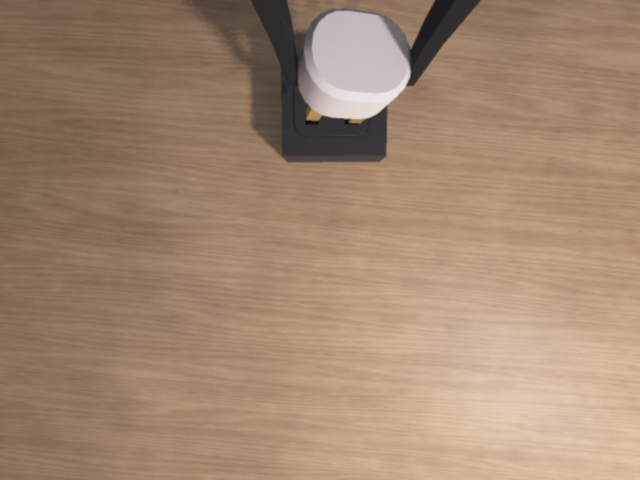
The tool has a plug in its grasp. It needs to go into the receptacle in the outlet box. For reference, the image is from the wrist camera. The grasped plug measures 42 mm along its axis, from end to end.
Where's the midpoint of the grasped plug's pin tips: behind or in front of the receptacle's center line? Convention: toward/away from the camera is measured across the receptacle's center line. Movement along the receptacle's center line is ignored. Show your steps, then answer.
Leading end at (333, 98), receptacle at (331, 101)
Gap along the axis ≈ 15.3 mm
Pushed straight in, it lands at (332, 108)
Its miss has a component of 6.6 px toward the viewer
Scale that way ≈ 1.9 px/mm
Offset = 6.6 / 1.9 = 3.5 mm
=> In front
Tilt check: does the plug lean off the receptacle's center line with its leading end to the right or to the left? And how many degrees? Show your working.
Leading end at (333, 98)
30 mm back along its center line: (351, 69)
If it were straight, that would be at (335, 72)
The difference has a component of 15.9 px to the right
At about 2.46 px/mm, that's 15.9 / 2.46 = 6.5 mm
Its rear end leans asin(6.5 / 30) = 13° that way, so its leading end points to the left
=> Left, 13 degrees
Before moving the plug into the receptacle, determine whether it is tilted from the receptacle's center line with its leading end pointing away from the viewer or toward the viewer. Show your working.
Leading end at (333, 98)
30 mm back along its center line: (351, 69)
If it were straight, that would be at (335, 72)
The difference has a component of 5.3 px away from the viewer
At about 2.61 px/mm, that's 5.3 / 2.61 = 2.0 mm
Its rear end leans asin(2.0 / 30) = 4° that way, so its leading end points toward the viewer
=> Toward
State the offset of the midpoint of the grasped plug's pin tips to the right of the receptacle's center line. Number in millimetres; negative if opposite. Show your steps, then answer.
Leading end at (333, 98), receptacle at (331, 101)
Gap along the axis ≈ 15.3 mm
Pushed straight in, it lands at (332, 108)
Its miss has a component of 1.2 px to the right
Scale that way ≈ 1.81 px/mm
Offset = 1.2 / 1.81 = 0.7 mm
=> 0.7
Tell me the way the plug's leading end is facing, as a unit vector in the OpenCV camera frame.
[-0.22, -0.07, 0.97]
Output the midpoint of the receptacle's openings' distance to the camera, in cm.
18.6 cm
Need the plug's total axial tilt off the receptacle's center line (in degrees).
13 degrees
